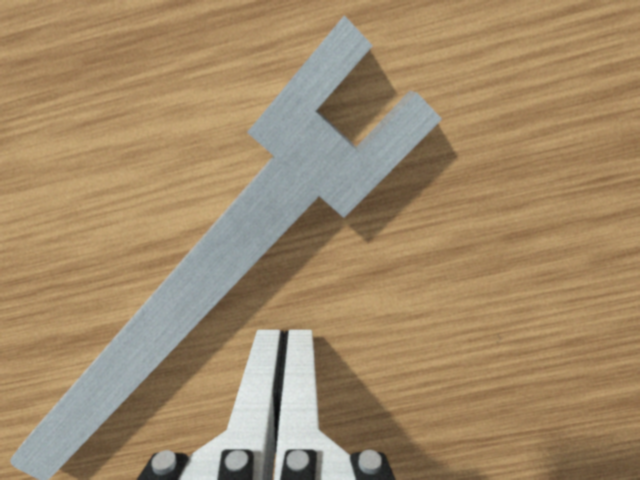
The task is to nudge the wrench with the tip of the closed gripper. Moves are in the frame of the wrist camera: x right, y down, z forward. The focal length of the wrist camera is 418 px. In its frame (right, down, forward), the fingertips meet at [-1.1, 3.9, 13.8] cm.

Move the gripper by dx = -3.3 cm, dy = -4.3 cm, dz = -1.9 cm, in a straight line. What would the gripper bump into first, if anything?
The wrench
